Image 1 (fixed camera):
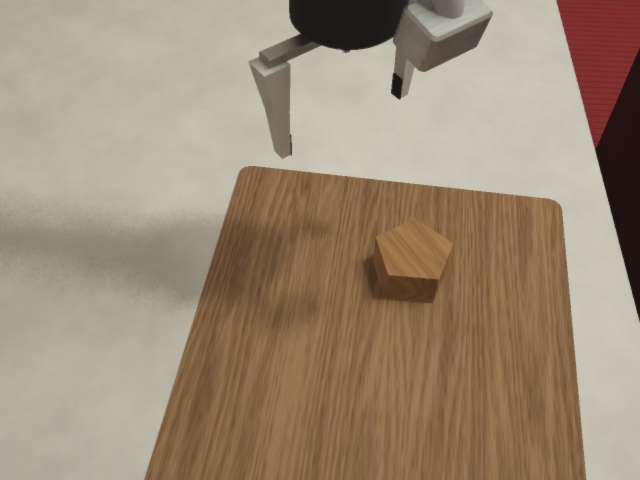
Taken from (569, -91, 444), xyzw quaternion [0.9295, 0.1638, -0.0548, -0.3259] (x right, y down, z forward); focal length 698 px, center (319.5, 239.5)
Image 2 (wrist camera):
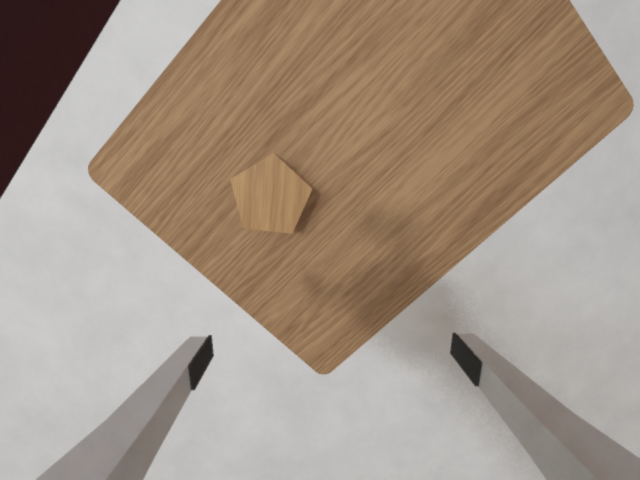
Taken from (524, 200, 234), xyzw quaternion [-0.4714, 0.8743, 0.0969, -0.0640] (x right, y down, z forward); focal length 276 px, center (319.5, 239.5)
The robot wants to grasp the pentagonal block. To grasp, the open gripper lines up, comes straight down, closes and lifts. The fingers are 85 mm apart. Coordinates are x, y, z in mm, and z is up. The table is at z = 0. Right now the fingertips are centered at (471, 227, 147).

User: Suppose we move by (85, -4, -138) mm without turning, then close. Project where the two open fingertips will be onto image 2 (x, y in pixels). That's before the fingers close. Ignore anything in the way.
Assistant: (212, 155) and (321, 155)

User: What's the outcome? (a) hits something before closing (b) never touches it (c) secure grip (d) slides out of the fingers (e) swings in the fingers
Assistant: d

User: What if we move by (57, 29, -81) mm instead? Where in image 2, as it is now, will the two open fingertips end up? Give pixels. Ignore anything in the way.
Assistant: (164, 220) and (304, 220)
